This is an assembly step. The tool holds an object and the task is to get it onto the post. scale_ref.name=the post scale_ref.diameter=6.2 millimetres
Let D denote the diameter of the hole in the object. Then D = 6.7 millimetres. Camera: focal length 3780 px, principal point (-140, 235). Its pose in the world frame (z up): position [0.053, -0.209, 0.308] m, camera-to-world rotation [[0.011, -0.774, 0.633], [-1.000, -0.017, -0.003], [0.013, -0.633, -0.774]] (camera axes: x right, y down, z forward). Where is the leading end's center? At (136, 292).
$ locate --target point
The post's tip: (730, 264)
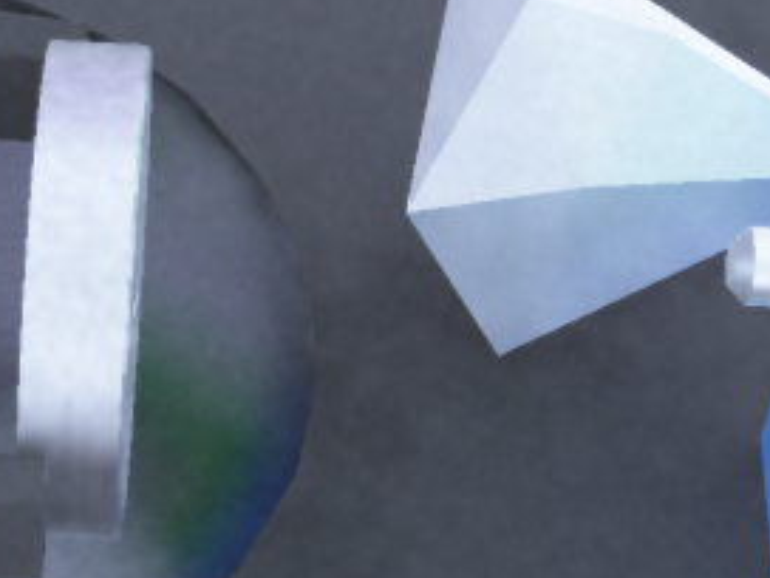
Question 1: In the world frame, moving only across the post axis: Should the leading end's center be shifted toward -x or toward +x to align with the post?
+x
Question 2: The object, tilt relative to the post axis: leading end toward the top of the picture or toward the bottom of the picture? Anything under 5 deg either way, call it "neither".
neither
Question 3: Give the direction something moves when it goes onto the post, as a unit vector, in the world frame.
[-0.06, -1.00, 0.00]
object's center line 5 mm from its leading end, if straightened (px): (73, 289)
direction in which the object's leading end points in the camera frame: [0.99, 0.06, -0.09]
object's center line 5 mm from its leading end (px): (73, 289)
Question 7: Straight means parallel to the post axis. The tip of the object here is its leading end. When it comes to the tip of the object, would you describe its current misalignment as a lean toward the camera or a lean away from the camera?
Toward
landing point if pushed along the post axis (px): (718, 328)
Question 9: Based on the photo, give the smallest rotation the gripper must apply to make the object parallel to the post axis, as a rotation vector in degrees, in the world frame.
[3, 0, 2]
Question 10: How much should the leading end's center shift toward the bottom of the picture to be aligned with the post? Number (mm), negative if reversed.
-5.1
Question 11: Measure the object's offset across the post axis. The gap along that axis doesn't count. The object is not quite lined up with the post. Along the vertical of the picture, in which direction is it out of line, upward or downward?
Downward
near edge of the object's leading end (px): (131, 294)
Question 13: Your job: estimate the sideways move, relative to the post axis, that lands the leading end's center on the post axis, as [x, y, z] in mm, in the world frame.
[1.9, -0.1, 5.7]
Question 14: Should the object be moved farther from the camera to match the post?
No
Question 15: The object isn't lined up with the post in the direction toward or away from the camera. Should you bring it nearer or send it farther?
Nearer
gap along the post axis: 46.0 mm
